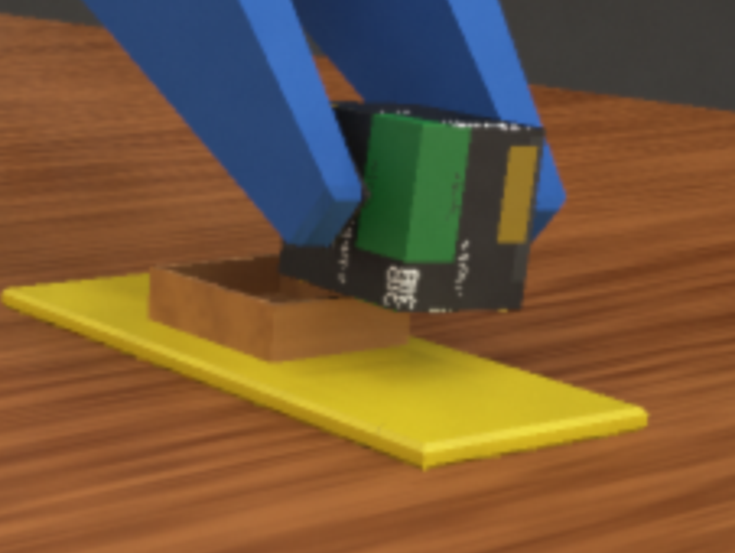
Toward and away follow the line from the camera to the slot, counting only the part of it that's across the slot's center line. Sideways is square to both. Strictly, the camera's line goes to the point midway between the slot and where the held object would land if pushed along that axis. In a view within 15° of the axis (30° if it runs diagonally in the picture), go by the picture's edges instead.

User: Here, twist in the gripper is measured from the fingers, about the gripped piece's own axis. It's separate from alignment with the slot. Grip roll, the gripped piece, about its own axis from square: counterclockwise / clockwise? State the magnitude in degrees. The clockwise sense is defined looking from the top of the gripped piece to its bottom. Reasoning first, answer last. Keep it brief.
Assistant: Across its bottom, its midline runs from (337, 273) to (461, 311)
Square in the fingers, that would run from (348, 273) to (449, 311)
So it's rolled about 10° counterclockwise
Answer: counterclockwise, 10 deg
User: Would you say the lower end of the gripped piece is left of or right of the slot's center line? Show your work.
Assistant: Bottom at (396, 291), slot at (278, 277)
Gap along the axis ≈ 1.2 mm
Pushed straight in, it lands at (396, 299)
Its miss has a component of 119.5 px right
Scale that way ≈ 6.87 px/mm
Offset = 119.5 / 6.87 = 17.4 mm
Answer: right
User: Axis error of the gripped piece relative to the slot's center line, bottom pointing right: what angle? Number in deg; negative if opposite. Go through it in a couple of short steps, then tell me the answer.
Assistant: Bottom at (396, 291)
20 mm back along its center line: (413, 161)
If it were straight, that would be at (405, 161)
The difference has a component of 8.9 px right
At about 7.17 px/mm, that's 8.9 / 7.17 = 1.2 mm
Its top leans asin(1.2 / 20) = 3° that way, so its bottom points left
Answer: -3
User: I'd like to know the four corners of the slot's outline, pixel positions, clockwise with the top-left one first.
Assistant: (161, 267), (281, 254), (399, 288), (274, 303)
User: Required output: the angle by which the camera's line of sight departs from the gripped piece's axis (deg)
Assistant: 80 deg
